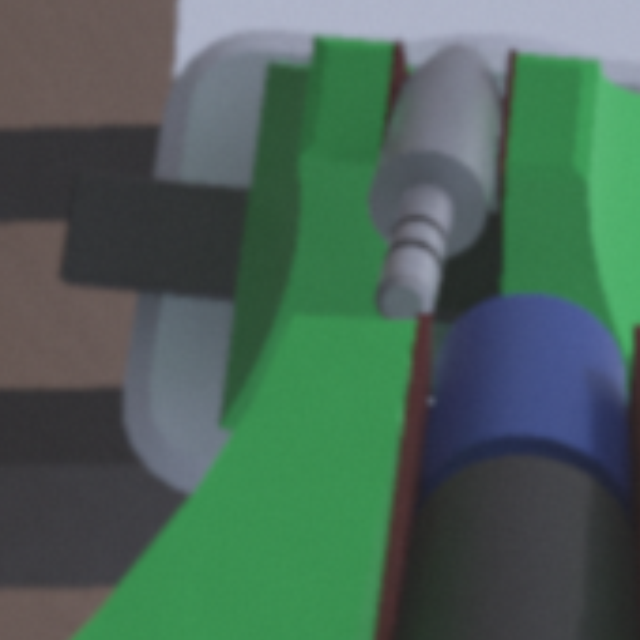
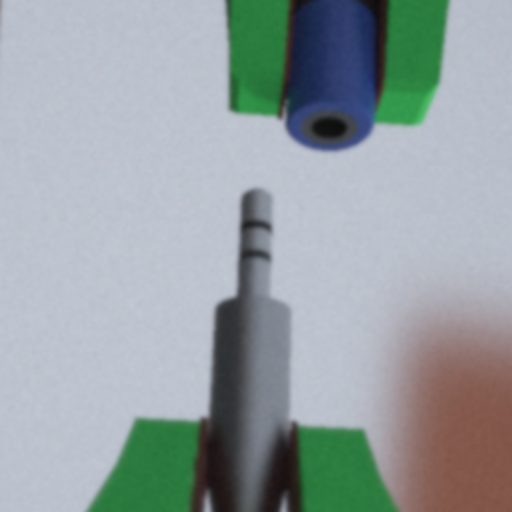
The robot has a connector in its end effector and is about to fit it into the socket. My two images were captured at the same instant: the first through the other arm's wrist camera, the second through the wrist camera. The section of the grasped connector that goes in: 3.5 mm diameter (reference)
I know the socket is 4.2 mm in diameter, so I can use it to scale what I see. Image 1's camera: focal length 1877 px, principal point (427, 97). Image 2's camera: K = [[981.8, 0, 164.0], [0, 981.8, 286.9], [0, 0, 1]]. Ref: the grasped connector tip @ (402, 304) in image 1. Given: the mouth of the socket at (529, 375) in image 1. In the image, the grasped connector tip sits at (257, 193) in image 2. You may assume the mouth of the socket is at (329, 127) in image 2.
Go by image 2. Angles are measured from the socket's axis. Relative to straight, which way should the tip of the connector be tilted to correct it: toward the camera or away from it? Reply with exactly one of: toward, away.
away
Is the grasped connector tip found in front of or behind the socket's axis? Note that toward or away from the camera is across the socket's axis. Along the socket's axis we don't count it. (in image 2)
in front
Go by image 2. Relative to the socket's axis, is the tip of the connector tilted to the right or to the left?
left
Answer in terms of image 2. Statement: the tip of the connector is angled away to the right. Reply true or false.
false
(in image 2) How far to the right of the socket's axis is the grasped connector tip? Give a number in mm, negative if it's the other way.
-8
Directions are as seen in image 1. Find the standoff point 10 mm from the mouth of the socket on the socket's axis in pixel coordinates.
(533, 293)
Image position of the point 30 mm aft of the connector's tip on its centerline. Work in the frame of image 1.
(449, 114)
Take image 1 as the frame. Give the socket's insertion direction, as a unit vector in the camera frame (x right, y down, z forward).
[-0.07, 0.34, -0.94]
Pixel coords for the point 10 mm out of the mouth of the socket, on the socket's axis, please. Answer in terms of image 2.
(326, 201)
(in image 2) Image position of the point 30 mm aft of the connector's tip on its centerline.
(247, 464)
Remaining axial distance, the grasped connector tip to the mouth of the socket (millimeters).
11 mm
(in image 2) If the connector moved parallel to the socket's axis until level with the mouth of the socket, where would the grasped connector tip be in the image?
(262, 115)
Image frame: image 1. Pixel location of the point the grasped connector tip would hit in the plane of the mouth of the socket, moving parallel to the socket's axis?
(386, 390)
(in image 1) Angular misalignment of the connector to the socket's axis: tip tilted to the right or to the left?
left
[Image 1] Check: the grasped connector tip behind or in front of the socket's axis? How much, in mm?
behind, 2 mm
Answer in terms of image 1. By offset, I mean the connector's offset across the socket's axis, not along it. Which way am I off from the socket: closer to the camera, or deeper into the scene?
Deeper into the scene.
